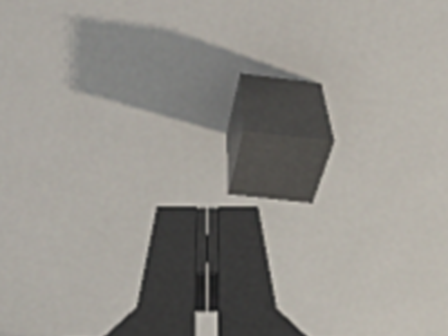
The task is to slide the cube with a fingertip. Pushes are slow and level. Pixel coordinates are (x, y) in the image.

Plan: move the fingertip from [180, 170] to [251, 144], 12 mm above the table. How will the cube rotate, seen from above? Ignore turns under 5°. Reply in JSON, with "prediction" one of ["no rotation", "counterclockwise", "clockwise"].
{"prediction": "counterclockwise"}
